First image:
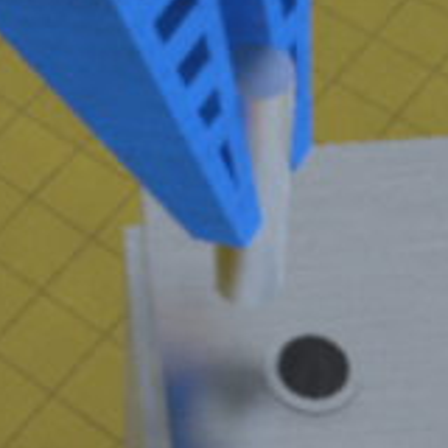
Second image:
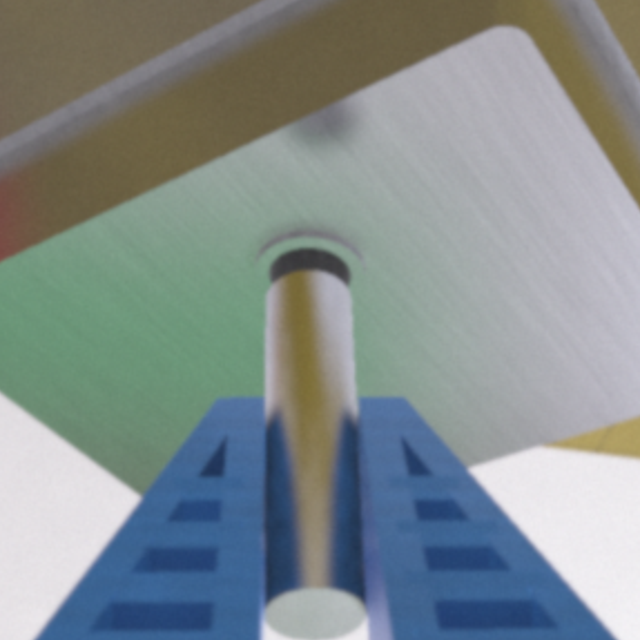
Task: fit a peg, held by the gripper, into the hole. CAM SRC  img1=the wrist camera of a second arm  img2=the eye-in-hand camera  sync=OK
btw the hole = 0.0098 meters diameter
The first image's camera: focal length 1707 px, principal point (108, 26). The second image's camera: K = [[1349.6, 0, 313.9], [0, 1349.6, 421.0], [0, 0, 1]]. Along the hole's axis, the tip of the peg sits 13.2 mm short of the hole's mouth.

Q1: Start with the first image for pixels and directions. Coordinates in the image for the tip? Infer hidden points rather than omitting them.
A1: (247, 277)
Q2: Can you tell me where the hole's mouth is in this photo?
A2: (312, 366)
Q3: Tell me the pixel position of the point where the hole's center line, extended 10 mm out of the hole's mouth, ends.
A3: (319, 328)
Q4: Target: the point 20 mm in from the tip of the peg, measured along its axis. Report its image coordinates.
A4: (251, 177)
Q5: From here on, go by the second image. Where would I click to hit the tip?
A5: (308, 301)
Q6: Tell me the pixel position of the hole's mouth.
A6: (309, 275)
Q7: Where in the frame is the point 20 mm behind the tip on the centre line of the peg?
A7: (311, 449)
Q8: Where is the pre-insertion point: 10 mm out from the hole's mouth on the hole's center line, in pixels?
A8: (306, 341)
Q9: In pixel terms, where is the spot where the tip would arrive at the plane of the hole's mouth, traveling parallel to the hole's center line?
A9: (313, 211)
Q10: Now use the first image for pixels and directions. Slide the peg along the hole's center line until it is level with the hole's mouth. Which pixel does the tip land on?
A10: (241, 330)
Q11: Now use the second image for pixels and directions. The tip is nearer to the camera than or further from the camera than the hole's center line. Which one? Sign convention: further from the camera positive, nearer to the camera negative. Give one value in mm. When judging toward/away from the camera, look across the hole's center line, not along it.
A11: -10.8
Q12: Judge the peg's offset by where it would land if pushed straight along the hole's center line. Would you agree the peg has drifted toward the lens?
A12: Yes
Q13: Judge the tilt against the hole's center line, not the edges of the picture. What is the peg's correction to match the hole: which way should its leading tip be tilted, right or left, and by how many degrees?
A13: Right, 3 degrees
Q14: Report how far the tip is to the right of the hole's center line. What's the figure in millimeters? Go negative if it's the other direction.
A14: 0.0
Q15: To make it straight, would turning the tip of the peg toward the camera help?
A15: Yes
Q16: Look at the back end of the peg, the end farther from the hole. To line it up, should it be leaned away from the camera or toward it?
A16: Away
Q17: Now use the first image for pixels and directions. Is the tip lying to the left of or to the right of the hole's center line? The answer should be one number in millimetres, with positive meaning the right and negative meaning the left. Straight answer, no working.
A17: -10.1
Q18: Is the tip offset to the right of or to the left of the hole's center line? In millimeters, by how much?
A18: 10.1 mm left
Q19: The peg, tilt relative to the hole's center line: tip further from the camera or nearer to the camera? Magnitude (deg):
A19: 4 degrees nearer
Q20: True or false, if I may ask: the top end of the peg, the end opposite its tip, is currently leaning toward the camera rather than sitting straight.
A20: False
